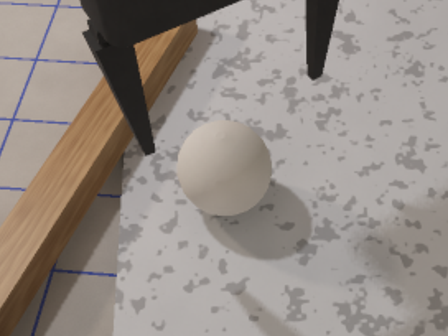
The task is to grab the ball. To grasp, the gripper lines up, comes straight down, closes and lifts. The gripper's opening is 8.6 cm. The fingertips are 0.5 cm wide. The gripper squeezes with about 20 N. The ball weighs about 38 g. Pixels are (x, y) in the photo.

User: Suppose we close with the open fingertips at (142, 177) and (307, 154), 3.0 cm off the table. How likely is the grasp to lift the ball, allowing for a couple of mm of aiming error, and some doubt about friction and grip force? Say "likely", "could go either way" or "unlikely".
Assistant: could go either way
